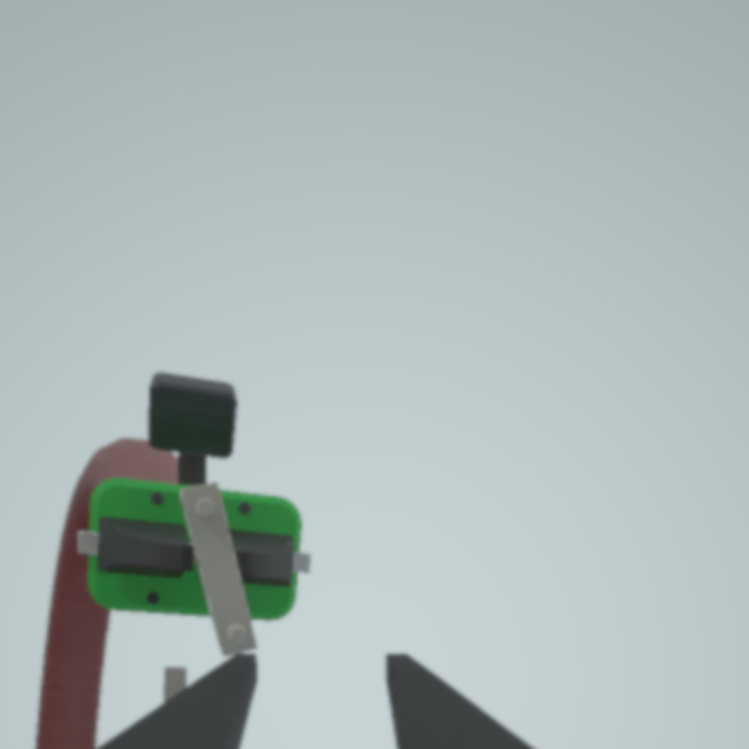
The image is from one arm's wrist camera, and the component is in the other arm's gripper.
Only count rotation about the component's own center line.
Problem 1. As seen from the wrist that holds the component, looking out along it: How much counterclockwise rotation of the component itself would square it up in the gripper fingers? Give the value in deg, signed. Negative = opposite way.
17
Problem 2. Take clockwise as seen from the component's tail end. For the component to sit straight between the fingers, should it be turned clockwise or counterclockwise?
Counterclockwise
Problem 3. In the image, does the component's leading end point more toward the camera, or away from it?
Toward
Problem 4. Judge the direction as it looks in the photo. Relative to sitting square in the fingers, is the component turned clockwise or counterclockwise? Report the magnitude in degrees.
17 degrees counterclockwise
